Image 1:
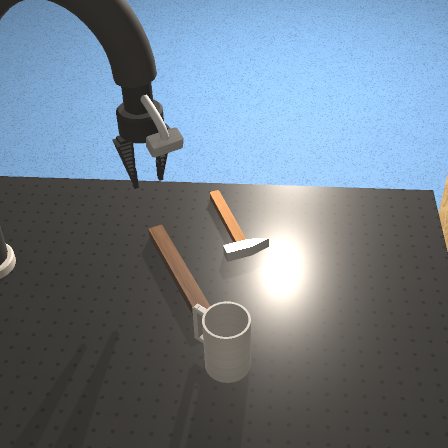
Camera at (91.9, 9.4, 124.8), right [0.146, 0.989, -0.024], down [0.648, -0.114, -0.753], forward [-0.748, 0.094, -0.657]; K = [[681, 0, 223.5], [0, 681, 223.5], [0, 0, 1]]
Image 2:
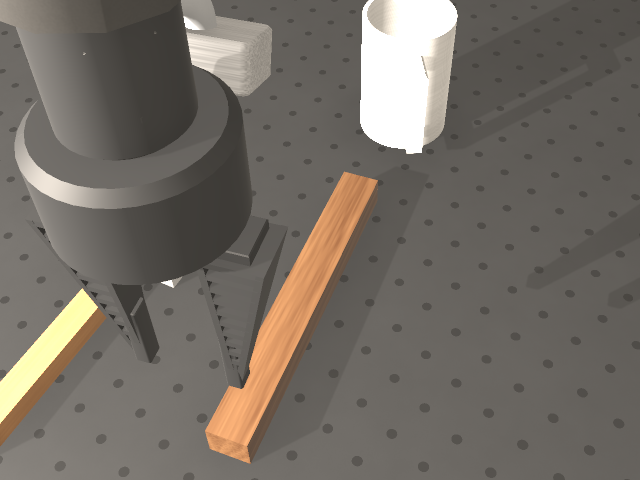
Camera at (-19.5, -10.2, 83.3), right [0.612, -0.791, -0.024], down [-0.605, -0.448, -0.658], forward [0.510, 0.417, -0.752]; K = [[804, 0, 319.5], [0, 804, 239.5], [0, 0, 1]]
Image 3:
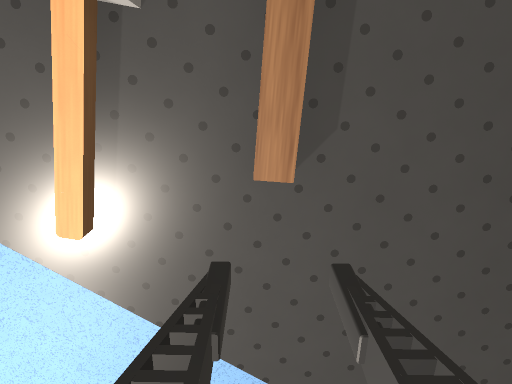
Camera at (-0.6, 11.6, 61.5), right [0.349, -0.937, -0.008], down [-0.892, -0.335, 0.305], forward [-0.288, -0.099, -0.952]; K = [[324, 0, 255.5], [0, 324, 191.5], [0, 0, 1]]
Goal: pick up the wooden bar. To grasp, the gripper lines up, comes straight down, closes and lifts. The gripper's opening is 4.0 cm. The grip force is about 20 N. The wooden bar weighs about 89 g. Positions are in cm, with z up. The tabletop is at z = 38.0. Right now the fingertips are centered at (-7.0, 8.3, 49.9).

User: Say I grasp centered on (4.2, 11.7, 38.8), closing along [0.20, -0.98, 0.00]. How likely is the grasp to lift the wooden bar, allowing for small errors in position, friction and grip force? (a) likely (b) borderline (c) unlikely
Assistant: a
